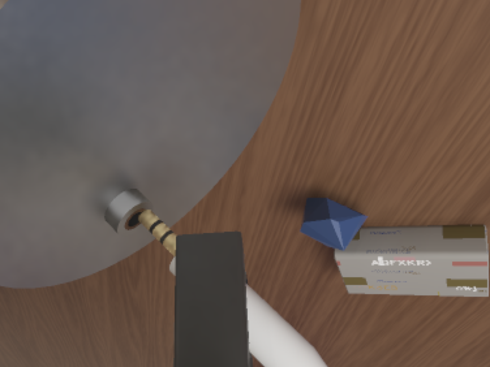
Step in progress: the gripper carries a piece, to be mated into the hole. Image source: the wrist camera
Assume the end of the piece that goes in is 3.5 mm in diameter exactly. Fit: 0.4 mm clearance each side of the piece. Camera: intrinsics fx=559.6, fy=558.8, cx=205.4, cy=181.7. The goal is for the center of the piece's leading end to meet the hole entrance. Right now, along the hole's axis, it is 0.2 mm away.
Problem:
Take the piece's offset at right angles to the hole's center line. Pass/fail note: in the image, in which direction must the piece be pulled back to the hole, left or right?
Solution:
Left
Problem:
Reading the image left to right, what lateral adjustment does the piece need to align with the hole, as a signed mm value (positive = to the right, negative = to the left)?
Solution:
-1.9 mm
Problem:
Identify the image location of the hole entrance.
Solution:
(135, 219)
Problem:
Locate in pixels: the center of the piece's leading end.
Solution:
(143, 214)
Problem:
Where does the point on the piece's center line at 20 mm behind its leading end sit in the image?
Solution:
(205, 275)
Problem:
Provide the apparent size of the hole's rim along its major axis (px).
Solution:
20
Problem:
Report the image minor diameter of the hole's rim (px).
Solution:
9
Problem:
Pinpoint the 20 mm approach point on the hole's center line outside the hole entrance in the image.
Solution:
(196, 281)
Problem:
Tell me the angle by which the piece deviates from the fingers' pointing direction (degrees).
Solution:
42
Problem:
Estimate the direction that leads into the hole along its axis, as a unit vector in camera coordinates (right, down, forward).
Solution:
[-0.67, -0.61, 0.42]
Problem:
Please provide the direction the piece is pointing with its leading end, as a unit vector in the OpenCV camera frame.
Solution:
[-0.68, -0.60, 0.43]
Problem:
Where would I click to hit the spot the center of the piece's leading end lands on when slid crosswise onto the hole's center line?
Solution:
(136, 219)
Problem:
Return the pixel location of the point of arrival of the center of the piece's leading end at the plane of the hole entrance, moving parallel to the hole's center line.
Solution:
(142, 213)
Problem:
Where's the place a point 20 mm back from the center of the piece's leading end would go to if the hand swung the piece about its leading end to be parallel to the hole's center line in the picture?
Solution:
(204, 276)
